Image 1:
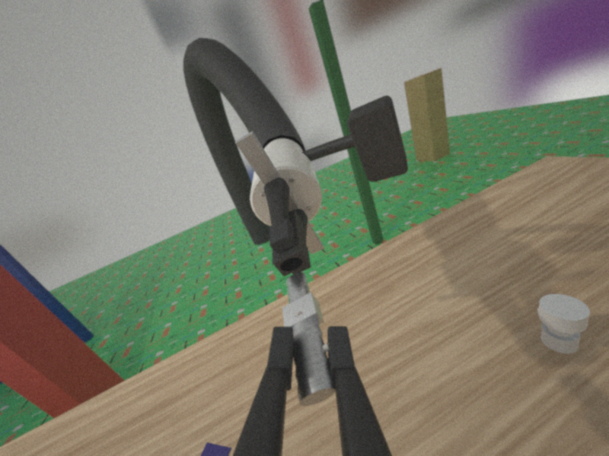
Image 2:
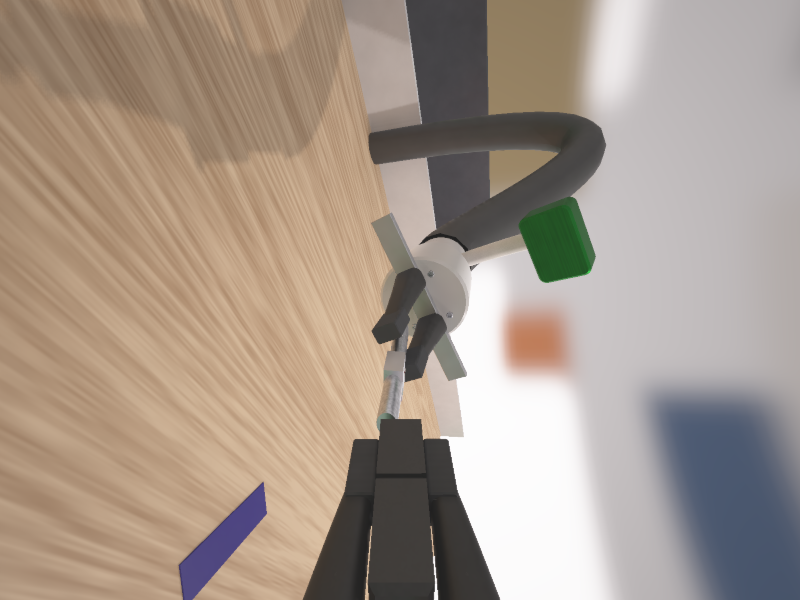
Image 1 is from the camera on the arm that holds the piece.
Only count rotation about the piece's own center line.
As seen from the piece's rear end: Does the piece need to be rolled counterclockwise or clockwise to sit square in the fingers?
Clockwise

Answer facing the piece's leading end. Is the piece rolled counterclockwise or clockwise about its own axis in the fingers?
Clockwise
